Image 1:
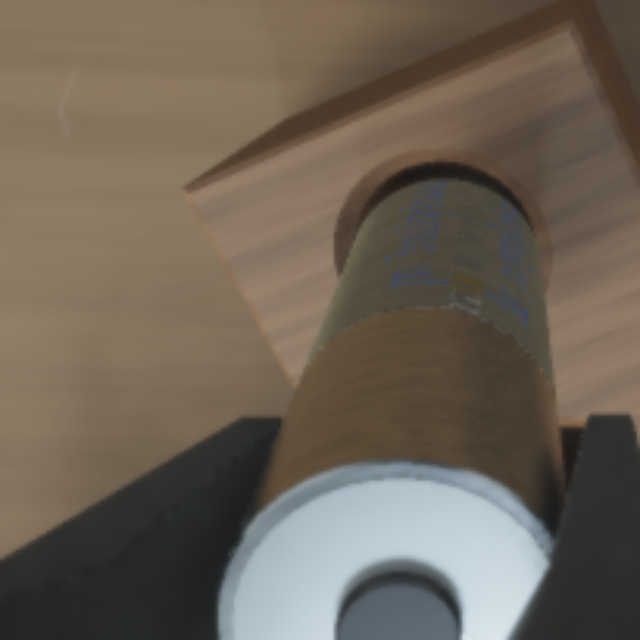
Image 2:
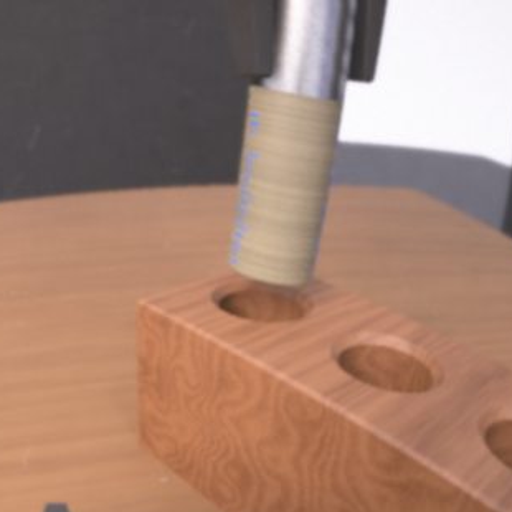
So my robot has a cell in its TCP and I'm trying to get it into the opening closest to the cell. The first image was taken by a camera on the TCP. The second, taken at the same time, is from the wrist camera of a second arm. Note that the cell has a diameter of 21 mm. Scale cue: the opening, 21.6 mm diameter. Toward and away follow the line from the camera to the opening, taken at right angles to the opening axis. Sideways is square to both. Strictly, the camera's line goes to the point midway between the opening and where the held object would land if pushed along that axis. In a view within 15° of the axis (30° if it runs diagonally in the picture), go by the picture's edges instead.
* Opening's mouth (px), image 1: x=443, y=254
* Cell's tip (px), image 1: x=447, y=269
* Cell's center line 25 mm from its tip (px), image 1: x=436, y=349
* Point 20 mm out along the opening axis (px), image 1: x=414, y=310
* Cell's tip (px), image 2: x=269, y=270
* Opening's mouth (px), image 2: x=262, y=299
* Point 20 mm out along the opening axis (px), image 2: x=268, y=221
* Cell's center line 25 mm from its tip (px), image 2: x=286, y=170
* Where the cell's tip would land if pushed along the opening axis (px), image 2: x=267, y=298
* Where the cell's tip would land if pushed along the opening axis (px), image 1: x=456, y=251

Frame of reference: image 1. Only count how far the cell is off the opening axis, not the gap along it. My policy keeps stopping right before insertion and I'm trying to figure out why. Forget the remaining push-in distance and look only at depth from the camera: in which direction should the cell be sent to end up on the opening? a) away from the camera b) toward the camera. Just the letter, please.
a

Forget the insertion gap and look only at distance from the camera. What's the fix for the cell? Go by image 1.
Move it away from the camera.

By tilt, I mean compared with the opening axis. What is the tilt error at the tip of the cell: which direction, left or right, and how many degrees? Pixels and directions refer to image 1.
Left, 5°

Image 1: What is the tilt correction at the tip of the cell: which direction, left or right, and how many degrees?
Right, 5°

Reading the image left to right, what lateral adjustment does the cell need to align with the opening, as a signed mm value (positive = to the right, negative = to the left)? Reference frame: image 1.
-1.2 mm

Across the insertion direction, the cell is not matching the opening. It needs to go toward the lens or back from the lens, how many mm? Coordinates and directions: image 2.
Toward the lens, 1.2 mm.

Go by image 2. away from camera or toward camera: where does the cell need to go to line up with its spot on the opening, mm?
toward camera, 1.2 mm

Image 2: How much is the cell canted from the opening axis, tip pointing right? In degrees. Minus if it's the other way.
-5

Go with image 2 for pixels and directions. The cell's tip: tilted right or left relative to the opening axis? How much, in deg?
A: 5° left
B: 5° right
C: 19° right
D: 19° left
A
